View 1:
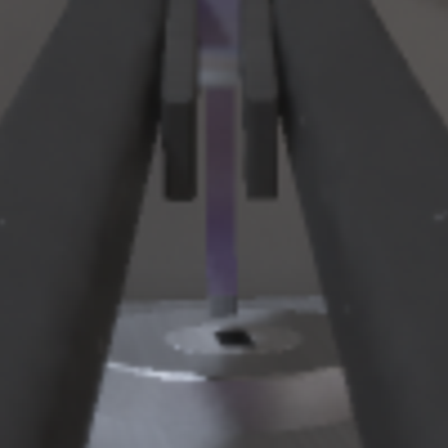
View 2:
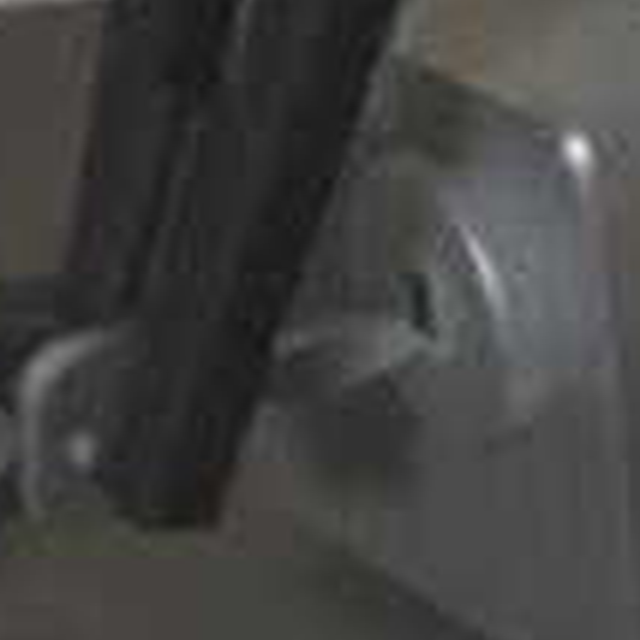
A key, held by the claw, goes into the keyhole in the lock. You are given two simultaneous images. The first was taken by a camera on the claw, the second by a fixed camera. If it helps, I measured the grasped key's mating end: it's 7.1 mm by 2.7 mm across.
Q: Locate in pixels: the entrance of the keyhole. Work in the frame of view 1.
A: [233, 339]
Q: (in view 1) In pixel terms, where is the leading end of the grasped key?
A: [222, 313]
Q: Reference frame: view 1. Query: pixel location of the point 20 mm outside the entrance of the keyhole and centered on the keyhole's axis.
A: [233, 139]
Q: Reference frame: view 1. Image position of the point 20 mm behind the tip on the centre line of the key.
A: [220, 119]
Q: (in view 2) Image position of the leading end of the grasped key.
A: [413, 333]
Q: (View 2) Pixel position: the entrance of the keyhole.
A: [423, 302]
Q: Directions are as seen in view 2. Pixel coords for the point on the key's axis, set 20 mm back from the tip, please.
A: [246, 385]
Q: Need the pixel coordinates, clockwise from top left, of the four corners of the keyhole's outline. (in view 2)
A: [410, 264], [427, 273], [436, 340], [419, 330]
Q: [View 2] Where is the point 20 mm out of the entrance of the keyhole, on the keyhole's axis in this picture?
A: [256, 365]
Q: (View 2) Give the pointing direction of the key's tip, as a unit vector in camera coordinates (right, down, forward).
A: [0.81, -0.19, 0.56]
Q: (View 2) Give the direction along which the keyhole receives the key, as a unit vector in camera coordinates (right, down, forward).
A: [0.81, -0.26, 0.52]
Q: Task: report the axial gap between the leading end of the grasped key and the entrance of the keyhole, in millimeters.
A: 2.0
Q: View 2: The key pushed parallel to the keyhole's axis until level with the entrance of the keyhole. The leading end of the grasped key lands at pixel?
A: [430, 327]
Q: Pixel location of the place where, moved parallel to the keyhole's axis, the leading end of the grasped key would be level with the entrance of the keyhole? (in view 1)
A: [222, 333]
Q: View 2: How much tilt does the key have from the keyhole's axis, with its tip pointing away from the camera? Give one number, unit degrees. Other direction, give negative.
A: 3
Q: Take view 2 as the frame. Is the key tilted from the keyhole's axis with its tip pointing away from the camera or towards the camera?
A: Away
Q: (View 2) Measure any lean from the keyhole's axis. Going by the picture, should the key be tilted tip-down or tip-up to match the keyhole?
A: tip-up
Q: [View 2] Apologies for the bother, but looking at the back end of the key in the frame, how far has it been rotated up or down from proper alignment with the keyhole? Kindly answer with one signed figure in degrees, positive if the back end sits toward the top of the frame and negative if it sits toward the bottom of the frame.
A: +3°
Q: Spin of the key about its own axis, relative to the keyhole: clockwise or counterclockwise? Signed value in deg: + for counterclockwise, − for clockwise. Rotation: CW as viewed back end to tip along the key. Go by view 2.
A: -8
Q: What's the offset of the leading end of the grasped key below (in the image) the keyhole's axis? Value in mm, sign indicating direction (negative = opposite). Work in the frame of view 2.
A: 2.7
